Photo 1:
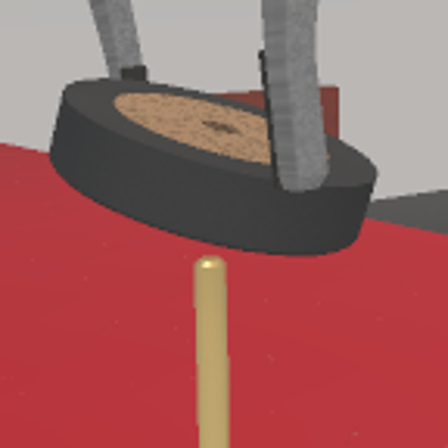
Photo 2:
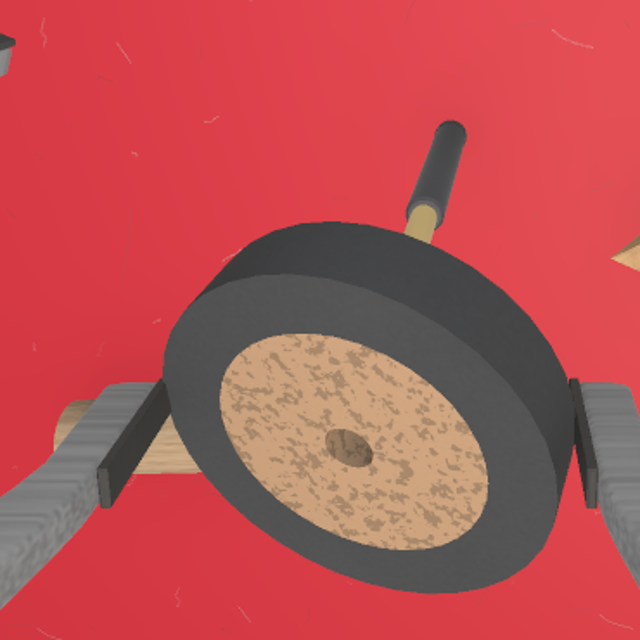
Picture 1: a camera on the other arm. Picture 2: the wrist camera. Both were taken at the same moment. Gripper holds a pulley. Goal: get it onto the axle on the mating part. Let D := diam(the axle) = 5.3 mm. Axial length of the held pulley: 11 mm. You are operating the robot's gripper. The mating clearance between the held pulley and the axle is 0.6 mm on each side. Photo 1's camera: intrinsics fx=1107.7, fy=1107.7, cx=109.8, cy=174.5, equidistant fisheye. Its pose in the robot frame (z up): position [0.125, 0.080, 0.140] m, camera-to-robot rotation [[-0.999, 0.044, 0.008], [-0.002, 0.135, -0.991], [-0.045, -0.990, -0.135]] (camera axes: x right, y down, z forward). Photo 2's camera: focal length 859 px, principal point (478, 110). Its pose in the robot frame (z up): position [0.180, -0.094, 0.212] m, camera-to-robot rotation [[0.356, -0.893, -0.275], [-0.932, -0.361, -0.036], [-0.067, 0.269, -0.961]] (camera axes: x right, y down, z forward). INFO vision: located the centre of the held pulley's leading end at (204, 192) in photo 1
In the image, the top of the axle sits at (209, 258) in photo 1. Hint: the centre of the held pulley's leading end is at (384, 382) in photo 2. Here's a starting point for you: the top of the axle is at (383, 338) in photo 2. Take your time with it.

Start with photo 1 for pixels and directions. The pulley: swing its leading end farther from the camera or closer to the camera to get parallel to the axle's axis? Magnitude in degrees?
closer, 7.5°

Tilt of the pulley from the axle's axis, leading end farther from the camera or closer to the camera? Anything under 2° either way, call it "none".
farther

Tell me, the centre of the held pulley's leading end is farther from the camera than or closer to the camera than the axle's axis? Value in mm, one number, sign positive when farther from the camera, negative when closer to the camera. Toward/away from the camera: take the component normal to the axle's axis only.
1.9

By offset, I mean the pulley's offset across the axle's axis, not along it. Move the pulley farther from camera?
No
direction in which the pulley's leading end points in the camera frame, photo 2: [0.30, -0.45, 0.84]
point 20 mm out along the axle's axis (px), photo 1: (205, 137)
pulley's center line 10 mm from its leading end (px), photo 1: (219, 135)
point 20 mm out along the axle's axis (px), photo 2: (356, 422)
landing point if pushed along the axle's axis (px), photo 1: (206, 256)
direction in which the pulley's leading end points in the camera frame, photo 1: [-0.23, 0.93, 0.28]
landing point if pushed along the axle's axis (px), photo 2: (397, 340)

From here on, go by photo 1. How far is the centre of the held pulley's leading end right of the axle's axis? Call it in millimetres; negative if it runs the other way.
-0.6

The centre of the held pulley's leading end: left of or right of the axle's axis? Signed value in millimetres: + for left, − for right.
0.6

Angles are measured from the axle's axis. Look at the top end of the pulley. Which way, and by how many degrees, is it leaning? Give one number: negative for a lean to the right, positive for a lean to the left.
-16.5°

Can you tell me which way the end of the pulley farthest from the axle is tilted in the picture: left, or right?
Right
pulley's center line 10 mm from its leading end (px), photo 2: (353, 439)
